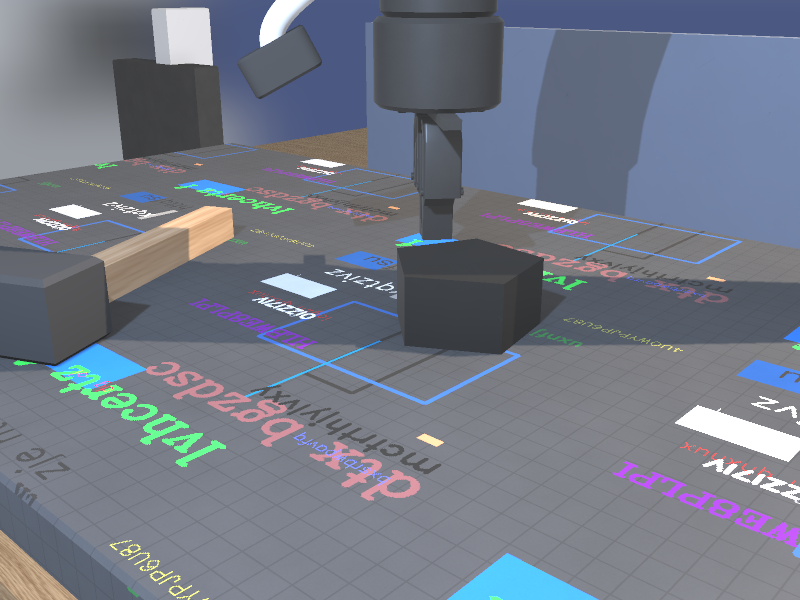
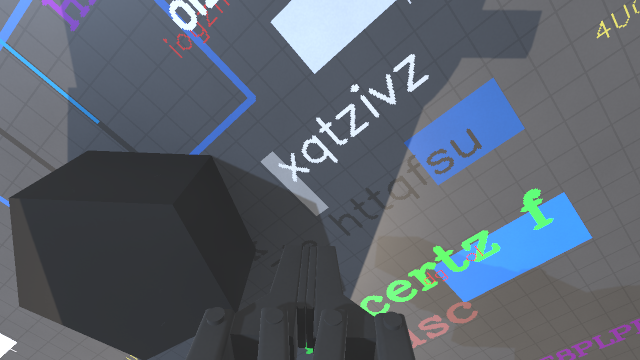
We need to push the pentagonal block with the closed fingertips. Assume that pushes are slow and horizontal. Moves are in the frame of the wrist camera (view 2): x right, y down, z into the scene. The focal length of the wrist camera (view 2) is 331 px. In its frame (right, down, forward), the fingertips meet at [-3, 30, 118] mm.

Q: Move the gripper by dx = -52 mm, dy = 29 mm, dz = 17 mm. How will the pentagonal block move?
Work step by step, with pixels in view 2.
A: The push goes from [310, 265] to [182, 326].
In view 2, it goes mostly left.
The center of mass is at [144, 250]. Projected to the push's height, it's at [127, 273].
The push's line passes below the center of mass.
Pushing left, below the center of mass, turns it clockwise.
Answer: It slides, and turns clockwise by about 40° (seen from above).
